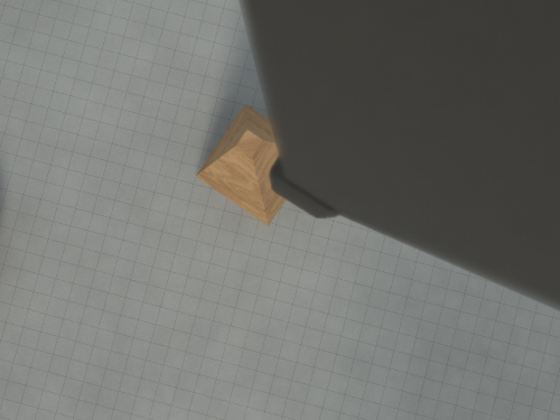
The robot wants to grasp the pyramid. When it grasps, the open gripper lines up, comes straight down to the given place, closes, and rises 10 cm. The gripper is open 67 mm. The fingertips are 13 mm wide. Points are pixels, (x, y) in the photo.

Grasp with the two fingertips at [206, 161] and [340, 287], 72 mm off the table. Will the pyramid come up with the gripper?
No
